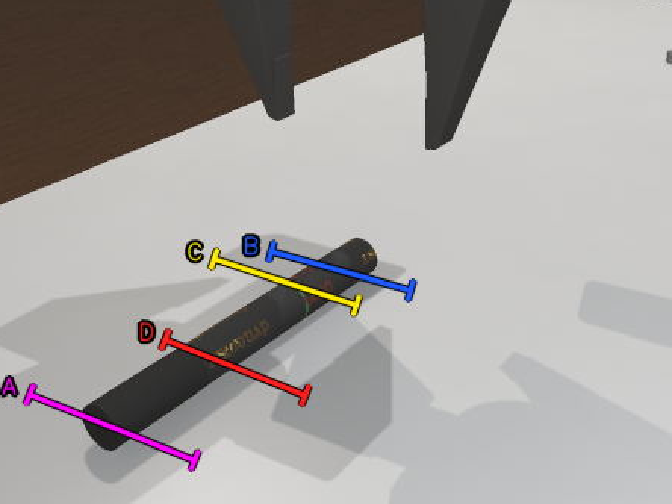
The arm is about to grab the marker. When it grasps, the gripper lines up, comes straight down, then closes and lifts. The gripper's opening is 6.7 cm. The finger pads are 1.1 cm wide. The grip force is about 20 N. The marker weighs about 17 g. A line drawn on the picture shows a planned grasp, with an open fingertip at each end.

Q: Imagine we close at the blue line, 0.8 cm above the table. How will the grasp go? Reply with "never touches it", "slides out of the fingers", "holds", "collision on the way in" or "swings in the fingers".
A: holds
